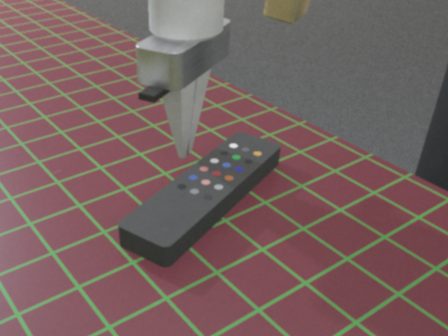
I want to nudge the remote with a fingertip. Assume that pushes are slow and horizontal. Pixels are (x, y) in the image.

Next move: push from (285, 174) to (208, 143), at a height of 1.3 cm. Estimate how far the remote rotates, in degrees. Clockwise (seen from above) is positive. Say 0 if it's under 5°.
-35
